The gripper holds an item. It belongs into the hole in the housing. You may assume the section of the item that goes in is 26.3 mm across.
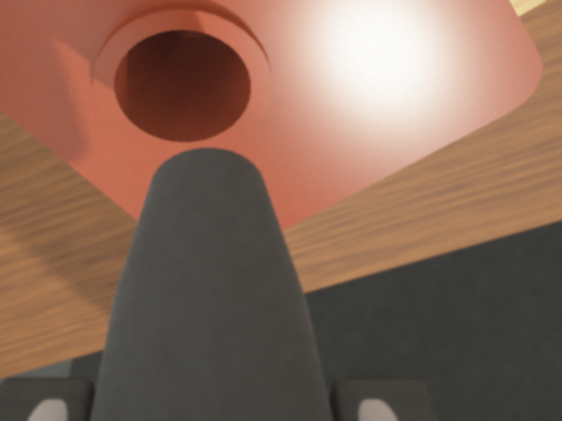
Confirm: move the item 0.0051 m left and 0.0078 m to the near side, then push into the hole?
Yes. It's already straight, so go ahead.
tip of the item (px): [207, 190]
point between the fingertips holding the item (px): [212, 392]
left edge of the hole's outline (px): [114, 87]
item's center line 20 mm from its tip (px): [209, 299]
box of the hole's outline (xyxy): [114, 29, 251, 142]
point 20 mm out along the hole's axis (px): [177, 161]
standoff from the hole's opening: 0.0186 m
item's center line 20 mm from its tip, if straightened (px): [207, 298]
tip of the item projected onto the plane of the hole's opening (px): [207, 121]
